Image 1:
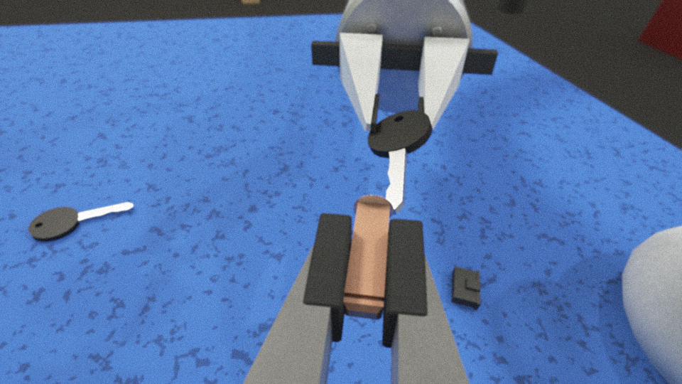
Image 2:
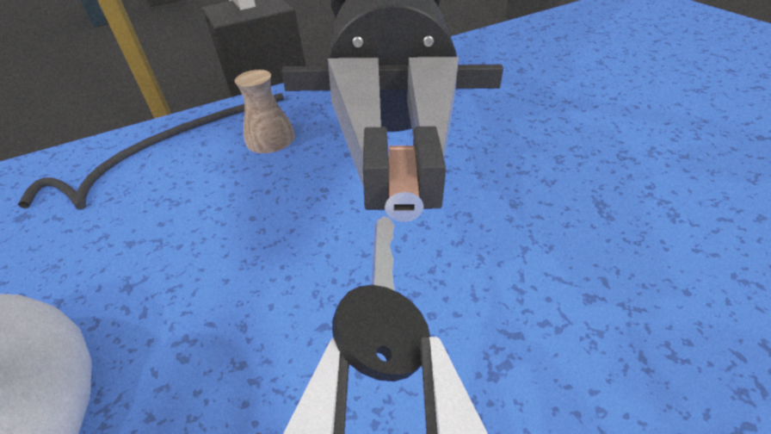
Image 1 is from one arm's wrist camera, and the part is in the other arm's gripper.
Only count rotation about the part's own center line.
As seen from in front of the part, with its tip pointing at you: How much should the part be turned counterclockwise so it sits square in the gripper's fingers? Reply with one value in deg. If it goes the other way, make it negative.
-23
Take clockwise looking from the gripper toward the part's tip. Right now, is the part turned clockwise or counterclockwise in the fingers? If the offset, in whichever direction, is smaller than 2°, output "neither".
Clockwise
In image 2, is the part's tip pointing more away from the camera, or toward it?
Away
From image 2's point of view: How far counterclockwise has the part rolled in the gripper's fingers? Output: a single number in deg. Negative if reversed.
-23
